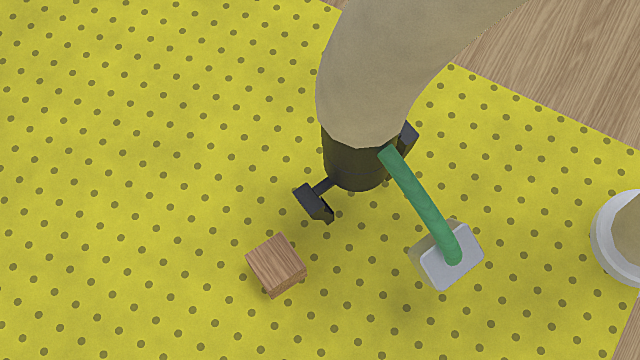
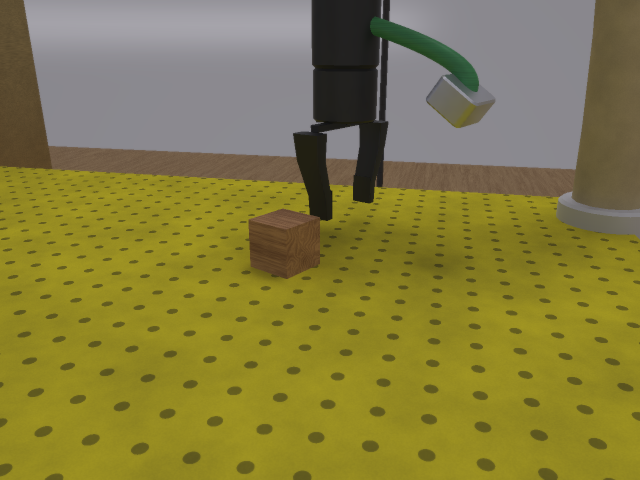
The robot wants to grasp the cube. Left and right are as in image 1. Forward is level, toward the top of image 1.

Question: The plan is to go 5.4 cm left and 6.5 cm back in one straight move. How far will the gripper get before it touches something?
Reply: About 3.7 cm
